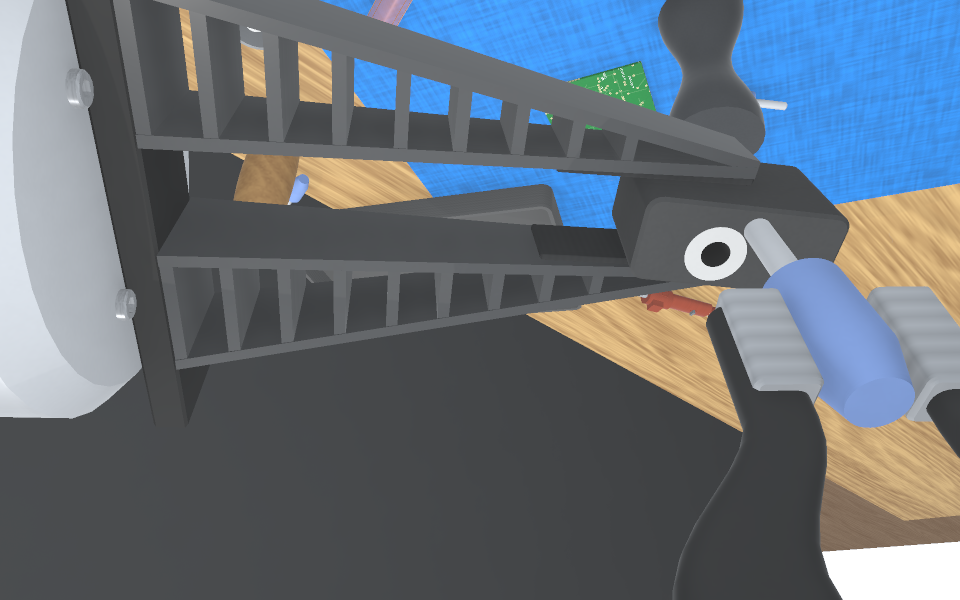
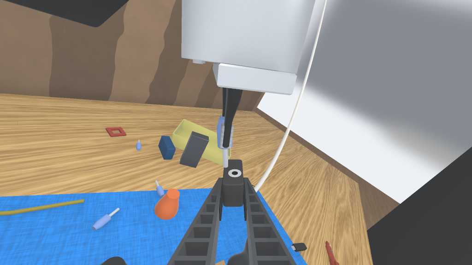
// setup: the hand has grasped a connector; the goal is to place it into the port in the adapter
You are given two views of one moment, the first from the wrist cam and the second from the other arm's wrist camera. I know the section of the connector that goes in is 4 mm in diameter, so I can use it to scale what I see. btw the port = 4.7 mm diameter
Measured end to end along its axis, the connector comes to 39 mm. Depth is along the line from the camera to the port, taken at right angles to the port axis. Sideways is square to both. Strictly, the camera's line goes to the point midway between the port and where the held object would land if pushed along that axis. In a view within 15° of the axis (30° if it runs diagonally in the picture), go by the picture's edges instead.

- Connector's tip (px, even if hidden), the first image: x=756, y=228
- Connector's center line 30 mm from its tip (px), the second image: x=224, y=130
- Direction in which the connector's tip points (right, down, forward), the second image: [0.00, 0.92, 0.40]
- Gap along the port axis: 4 mm
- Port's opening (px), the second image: x=234, y=173
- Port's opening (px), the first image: x=715, y=254
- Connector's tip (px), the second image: x=225, y=166
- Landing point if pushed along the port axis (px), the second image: x=225, y=170
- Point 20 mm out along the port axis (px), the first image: x=756, y=327
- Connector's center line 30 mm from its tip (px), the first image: x=842, y=351
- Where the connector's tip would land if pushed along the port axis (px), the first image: x=748, y=217
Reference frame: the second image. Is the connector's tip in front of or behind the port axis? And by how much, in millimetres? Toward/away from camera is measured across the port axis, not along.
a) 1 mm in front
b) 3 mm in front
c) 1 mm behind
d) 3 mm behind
d
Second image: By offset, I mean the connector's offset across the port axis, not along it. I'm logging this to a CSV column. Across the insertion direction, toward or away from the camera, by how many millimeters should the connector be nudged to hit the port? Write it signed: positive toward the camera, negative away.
3
